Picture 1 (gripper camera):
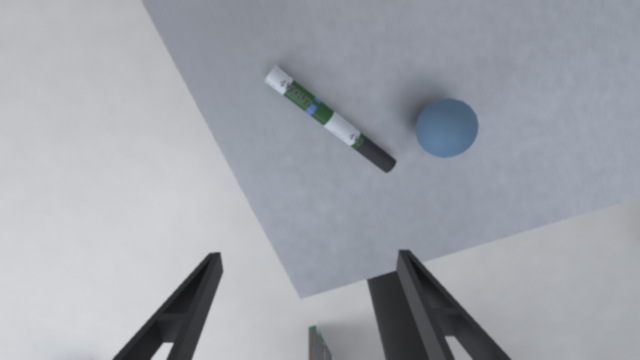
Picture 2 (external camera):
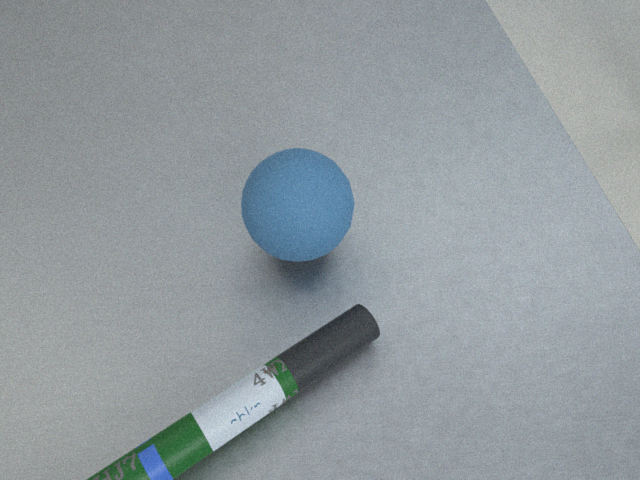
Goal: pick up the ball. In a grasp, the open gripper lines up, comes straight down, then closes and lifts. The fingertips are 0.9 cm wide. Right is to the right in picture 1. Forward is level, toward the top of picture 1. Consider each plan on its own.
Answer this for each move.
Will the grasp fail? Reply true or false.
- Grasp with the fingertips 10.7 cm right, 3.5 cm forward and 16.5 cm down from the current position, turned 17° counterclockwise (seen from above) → true
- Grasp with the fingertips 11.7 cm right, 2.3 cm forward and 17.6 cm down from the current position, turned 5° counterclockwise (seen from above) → true
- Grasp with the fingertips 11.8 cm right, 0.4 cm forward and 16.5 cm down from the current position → false
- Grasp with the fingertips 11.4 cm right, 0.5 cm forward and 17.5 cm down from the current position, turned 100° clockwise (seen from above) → false
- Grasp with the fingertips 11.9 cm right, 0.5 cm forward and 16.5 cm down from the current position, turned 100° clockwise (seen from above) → false
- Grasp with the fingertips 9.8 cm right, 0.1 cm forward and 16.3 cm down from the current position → true
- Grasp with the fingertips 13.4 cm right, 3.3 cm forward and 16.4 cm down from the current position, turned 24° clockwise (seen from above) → true
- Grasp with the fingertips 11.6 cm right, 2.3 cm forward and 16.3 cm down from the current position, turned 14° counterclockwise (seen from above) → true
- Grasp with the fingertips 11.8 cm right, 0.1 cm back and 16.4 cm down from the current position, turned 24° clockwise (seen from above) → false
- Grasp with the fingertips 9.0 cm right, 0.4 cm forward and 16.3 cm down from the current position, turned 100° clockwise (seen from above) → true
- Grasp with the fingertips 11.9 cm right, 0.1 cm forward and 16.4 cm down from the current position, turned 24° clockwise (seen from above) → false
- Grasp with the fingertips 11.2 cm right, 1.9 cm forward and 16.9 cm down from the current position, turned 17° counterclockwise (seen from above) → true
